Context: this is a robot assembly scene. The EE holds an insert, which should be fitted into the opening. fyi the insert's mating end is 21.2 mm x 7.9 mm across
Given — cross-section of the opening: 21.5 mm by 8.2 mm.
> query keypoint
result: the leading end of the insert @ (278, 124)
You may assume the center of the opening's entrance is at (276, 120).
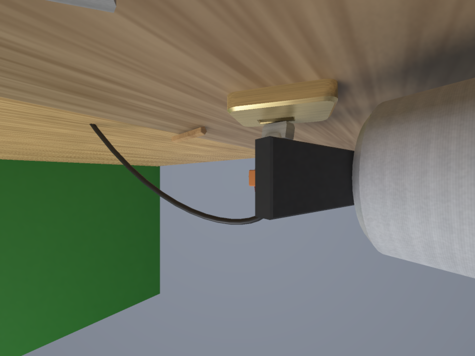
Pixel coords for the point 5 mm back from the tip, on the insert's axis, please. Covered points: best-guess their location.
(277, 131)

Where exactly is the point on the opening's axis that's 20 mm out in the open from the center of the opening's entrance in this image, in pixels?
(276, 151)

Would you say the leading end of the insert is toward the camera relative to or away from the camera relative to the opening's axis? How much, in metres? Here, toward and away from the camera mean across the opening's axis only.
Hard to tell from this view: somewhere between 0.0040 m toward and 0.0060 m away. I'd look again from closer, or from another side.

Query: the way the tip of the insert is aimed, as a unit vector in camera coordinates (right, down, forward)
[0.12, -0.99, -0.04]

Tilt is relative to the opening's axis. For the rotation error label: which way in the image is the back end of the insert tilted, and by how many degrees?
Left, 6.9°

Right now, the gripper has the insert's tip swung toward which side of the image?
Right

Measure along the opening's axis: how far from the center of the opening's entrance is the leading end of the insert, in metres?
0.0013 m

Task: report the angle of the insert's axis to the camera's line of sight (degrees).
75.9

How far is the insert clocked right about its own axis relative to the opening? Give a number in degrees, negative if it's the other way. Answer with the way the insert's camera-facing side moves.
-36.1

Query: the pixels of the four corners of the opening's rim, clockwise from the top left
(258, 120), (293, 116), (294, 120), (260, 123)

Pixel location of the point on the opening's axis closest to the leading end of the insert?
(276, 122)

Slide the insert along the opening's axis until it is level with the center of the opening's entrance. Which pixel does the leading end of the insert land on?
(278, 122)
